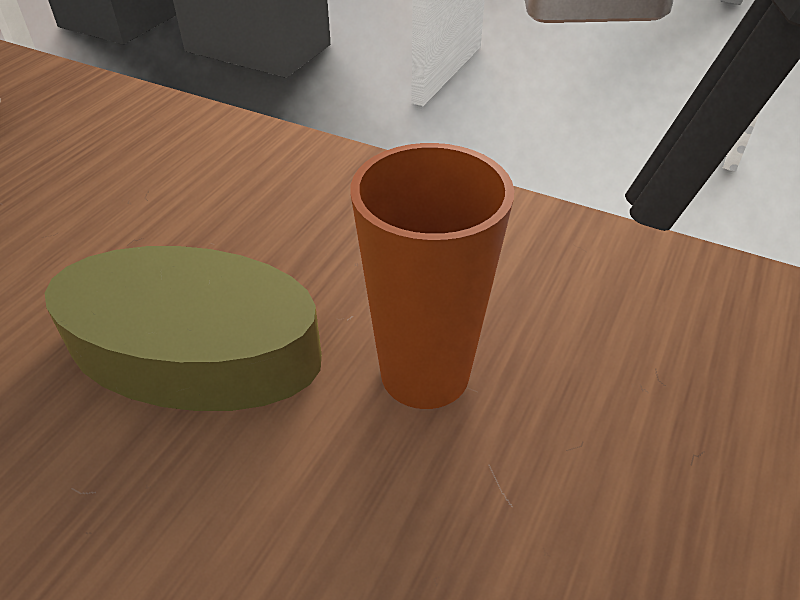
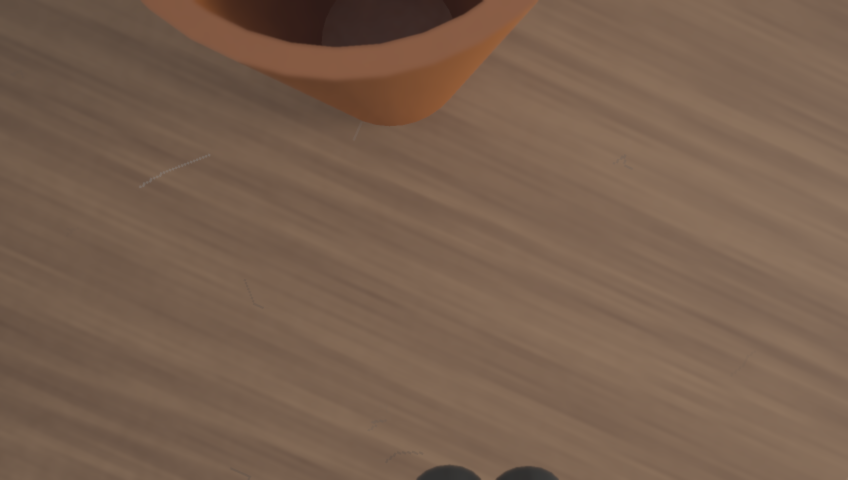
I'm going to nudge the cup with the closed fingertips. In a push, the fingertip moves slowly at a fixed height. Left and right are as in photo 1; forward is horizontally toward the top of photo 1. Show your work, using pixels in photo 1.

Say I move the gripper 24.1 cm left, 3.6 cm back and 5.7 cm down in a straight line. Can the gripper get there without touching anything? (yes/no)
Path of the gripper's tip: (646, 211) to (95, 363)
Height above the table: 9.1 cm to 3.5 cm
After 5.7 cm, a finger hits the cup at (498, 252).
Answer: no
